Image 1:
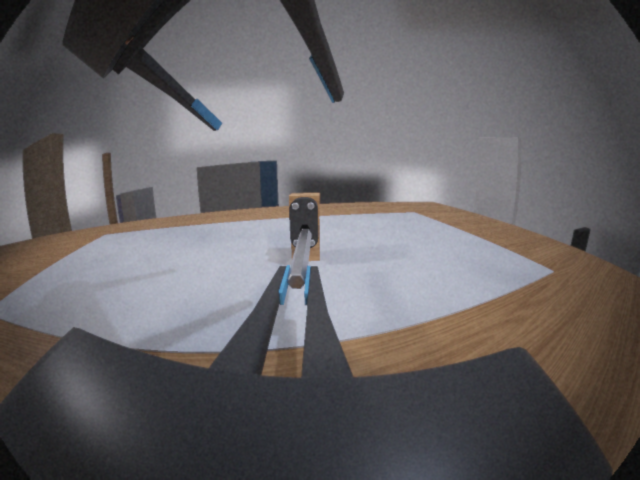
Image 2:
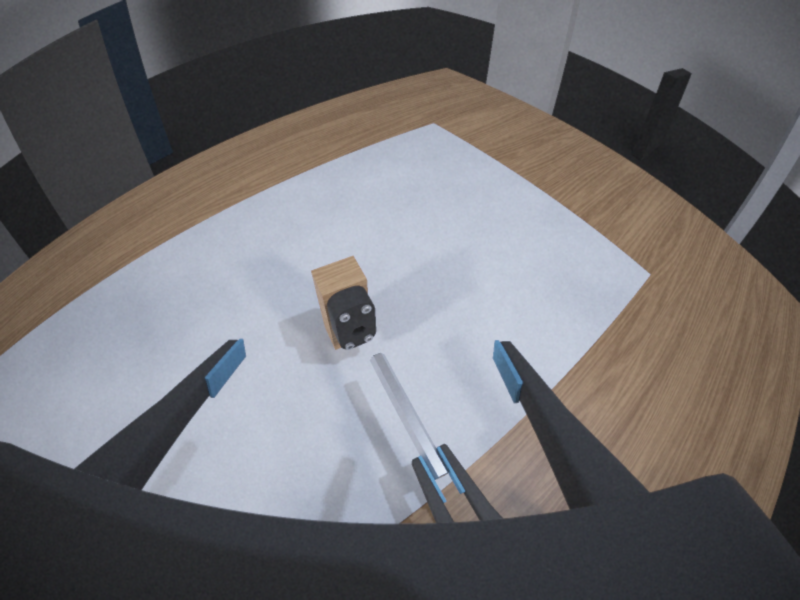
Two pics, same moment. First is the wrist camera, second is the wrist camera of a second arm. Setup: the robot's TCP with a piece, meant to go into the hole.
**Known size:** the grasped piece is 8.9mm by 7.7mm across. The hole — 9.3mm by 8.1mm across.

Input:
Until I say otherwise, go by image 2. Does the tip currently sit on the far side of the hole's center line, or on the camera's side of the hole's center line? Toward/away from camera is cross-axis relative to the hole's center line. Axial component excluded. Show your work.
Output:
Image 2: tip at (376, 356), hole at (358, 331)
Image 1: tip at (305, 234), hole at (304, 229)
Let g be the gap along the axis, d the offset away from image 2's camera, and s the offset to the right in image 2
s ≈ 2.2 mm
In image 2 it looks 16.9 mm out along the axis: 0.87 g + 0.5 d = 16.9
In image 1 it looks 3.2 mm out along the axis: 0.27 g + 0.87 d - 0.41 s = 3.2
Solving: g = 20.3 mm, d = -1.6 mm
=> camera's side
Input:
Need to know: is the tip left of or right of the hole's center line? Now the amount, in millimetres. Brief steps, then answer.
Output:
Tip at (376, 356), hole at (358, 331)
Gap along the axis ≈ 20.4 mm
Pushed straight in, it lands at (361, 328)
Its miss has a component of 3.8 px right
Scale that way ≈ 1.75 px/mm
Offset = 3.8 / 1.75 = 2.2 mm
=> 2.2 mm right
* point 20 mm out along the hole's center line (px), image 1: (303, 236)
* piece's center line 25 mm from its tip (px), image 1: (303, 245)
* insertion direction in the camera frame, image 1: [0.00, -0.30, 0.95]
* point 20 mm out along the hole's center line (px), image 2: (373, 359)
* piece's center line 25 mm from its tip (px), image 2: (397, 395)
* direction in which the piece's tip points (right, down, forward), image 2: [-0.45, -0.74, 0.50]
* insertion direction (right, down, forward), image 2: [-0.45, -0.73, 0.52]
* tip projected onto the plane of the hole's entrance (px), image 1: (307, 227)
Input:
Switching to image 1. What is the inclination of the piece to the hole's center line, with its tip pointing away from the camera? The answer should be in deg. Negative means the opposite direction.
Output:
-1
